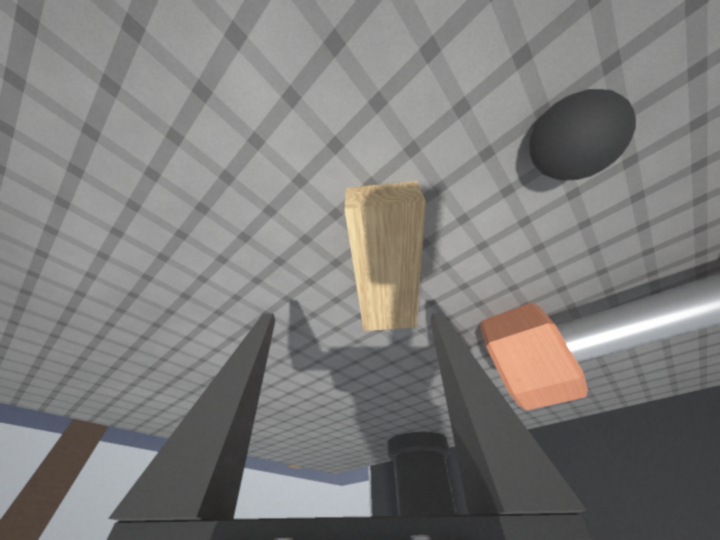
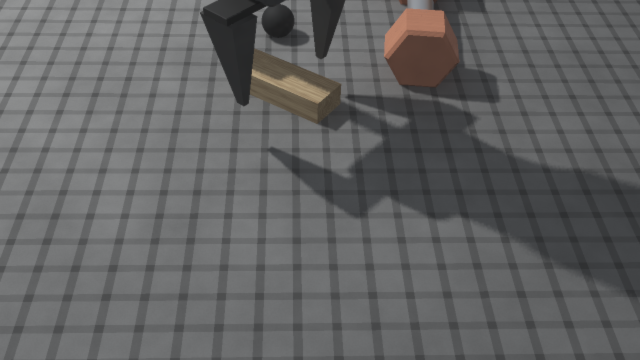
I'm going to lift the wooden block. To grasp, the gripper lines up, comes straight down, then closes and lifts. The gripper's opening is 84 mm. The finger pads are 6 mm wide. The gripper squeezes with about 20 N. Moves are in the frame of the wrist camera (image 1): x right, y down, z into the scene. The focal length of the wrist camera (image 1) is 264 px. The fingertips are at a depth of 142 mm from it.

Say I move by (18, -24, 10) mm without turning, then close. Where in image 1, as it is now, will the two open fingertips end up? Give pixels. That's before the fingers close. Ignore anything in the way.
(311, 270) and (457, 271)

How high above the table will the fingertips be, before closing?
8 mm

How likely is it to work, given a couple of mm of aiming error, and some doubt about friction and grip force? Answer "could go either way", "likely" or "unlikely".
likely

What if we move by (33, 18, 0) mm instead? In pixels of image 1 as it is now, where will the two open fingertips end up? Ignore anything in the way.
(335, 349) and (491, 349)
